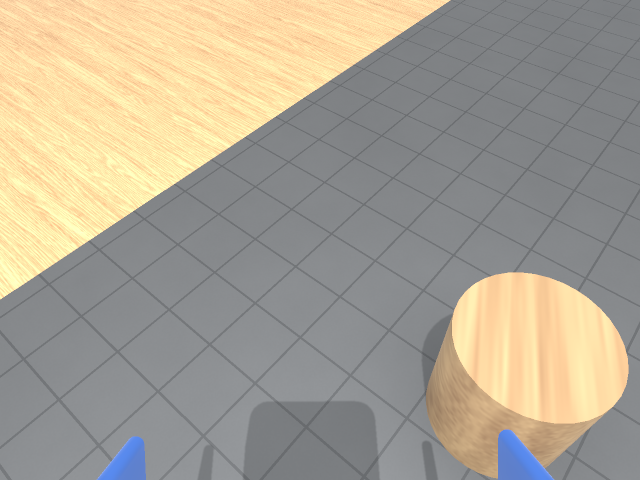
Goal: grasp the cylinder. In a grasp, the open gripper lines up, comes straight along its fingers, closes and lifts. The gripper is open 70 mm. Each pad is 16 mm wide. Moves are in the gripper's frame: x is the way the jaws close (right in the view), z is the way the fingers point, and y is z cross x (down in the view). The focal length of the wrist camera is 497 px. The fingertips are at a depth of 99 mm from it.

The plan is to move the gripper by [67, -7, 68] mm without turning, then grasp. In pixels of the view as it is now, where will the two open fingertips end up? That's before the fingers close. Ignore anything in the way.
[414, 340] and [623, 336]

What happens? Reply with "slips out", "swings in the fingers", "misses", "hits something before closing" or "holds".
holds

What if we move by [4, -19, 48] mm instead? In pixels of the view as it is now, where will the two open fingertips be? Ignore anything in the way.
[212, 322] and [451, 317]

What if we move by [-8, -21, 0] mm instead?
[101, 371] and [458, 364]

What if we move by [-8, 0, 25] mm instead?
[149, 420] and [430, 415]

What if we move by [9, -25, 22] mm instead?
[211, 324] and [504, 319]
